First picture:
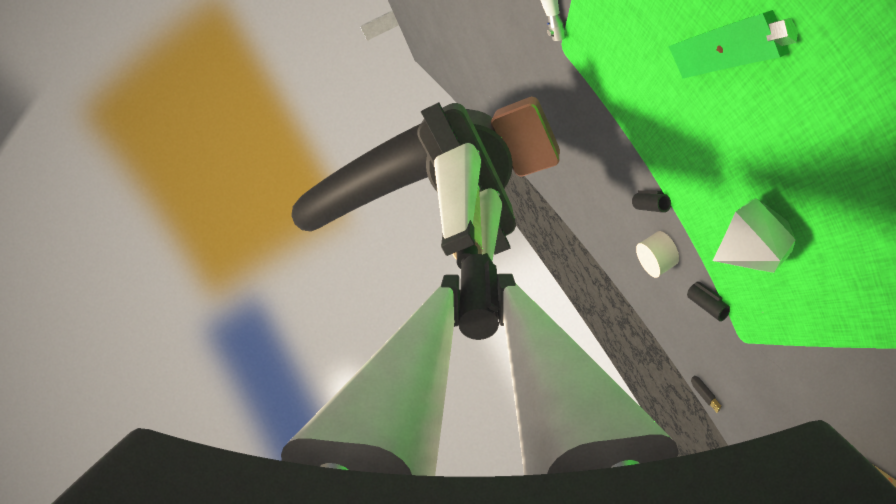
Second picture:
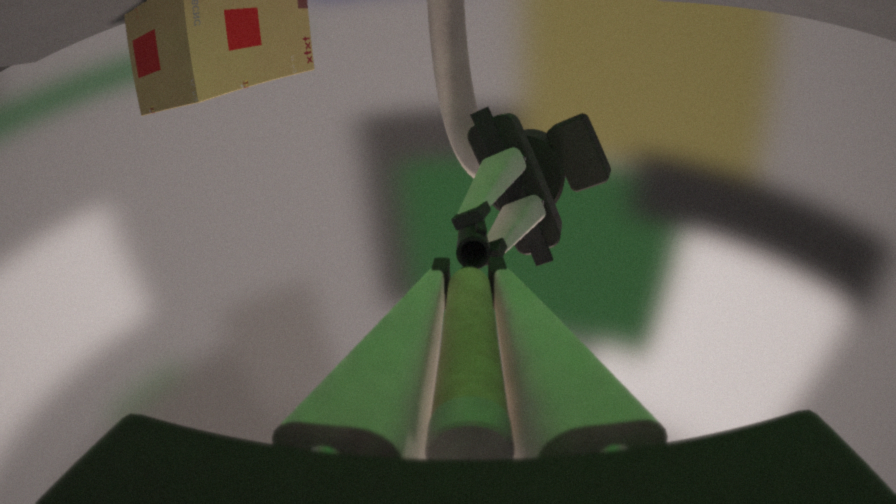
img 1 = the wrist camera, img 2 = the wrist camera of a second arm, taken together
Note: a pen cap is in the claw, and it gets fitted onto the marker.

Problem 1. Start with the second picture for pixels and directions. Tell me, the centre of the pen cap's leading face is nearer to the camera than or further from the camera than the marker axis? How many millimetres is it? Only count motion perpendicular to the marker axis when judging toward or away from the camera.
6.2 mm nearer

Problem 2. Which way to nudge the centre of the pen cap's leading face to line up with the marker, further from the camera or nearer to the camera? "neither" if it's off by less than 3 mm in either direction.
Further

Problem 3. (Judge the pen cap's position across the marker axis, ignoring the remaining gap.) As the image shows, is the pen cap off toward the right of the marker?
Yes

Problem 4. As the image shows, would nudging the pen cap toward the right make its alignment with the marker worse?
Yes
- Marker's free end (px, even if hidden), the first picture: [466, 270]
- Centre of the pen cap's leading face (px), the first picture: [477, 267]
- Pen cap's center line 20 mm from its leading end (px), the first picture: [478, 294]
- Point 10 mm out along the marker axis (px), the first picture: [466, 282]
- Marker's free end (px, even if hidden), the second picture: [469, 271]
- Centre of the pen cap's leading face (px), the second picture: [473, 253]
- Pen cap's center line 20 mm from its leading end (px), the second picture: [472, 242]
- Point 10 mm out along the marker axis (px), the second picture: [469, 264]
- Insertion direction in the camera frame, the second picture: [-0.05, 0.26, -0.97]
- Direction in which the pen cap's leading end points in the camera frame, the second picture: [-0.05, 0.26, -0.97]
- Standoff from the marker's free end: 4.8 mm
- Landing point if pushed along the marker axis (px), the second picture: [473, 256]
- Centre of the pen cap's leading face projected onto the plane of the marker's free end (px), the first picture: [477, 261]
